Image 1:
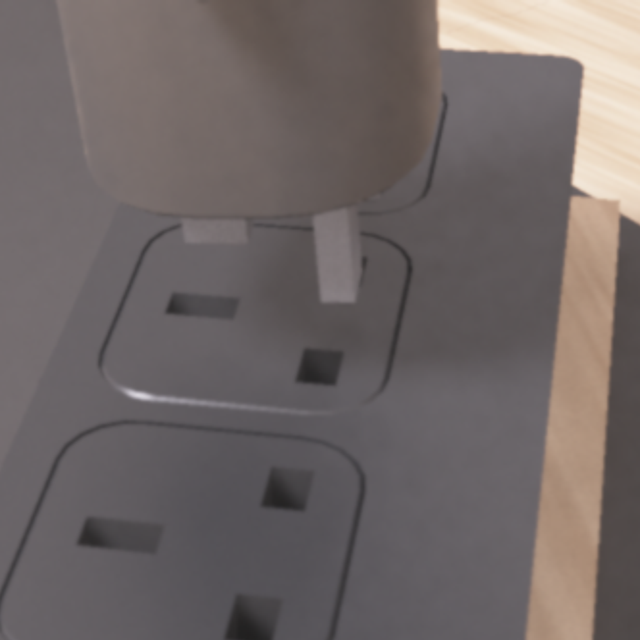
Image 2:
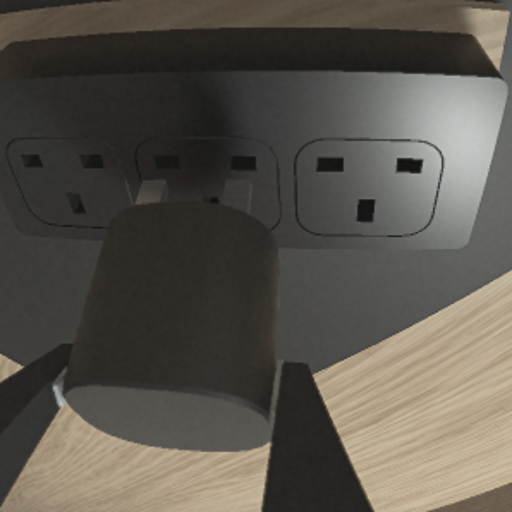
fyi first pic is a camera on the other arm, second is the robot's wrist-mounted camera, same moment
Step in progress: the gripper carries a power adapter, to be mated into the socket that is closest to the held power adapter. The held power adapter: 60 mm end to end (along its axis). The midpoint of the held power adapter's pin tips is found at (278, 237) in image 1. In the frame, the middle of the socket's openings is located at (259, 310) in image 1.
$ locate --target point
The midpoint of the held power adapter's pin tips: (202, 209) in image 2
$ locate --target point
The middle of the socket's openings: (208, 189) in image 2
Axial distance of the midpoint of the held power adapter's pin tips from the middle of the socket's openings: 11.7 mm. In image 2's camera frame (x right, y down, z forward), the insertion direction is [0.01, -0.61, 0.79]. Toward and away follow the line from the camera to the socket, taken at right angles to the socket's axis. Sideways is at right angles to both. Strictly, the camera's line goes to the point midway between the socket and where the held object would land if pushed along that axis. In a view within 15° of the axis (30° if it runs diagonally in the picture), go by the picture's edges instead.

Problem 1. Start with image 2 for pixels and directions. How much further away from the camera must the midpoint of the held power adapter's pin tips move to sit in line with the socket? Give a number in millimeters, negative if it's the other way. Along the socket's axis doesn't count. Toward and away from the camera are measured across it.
2.8

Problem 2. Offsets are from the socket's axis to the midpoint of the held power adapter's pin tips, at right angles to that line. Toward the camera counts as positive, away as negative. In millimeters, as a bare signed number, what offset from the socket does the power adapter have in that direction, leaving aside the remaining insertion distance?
2.8

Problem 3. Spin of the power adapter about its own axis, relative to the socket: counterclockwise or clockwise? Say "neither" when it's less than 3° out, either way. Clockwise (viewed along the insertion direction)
neither

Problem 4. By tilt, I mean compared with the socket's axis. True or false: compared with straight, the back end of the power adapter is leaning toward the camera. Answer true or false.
false

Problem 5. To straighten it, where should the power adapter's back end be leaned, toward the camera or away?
It should be leaned toward the camera.
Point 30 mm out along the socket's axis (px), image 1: (257, 99)
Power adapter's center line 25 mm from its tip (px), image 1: (258, 55)
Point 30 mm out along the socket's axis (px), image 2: (187, 266)
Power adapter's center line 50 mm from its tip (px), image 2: (174, 383)
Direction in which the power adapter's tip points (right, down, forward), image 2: [-0.03, -0.68, 0.73]
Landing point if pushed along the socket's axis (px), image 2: (210, 181)
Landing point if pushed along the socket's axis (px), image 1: (279, 316)

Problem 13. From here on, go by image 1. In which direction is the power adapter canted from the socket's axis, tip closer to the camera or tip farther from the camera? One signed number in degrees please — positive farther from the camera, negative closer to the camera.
1

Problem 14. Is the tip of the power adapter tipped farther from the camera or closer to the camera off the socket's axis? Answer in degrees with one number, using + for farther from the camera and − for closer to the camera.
1
